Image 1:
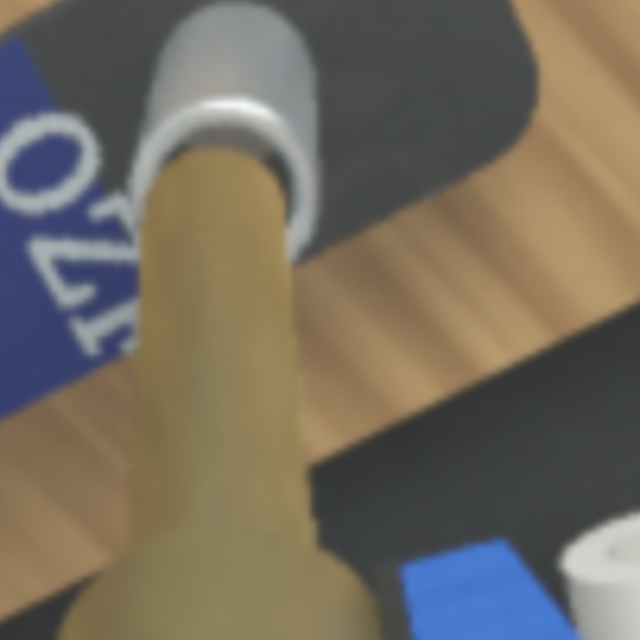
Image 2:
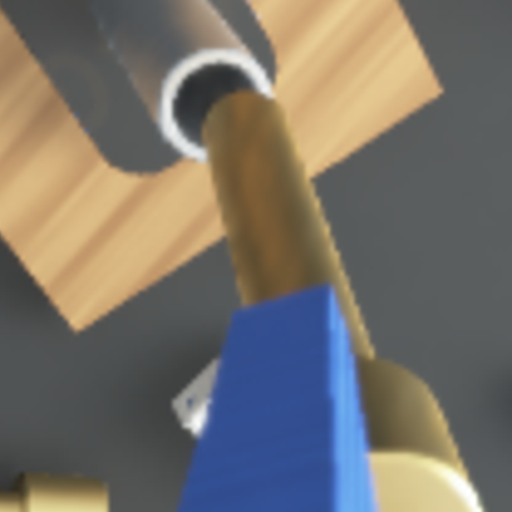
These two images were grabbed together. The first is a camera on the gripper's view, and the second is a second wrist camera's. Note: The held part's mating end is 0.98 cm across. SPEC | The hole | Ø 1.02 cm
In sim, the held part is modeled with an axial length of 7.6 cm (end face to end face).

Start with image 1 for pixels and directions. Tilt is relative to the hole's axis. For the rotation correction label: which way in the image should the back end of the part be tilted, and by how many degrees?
Left, 2°

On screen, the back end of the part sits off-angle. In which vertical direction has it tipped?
Down

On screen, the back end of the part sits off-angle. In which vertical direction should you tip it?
Up

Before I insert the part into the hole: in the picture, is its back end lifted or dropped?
Dropped

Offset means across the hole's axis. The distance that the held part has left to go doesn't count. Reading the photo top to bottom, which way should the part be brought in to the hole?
Toward the bottom

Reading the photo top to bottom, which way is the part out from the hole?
Toward the top

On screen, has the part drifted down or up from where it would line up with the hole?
Up
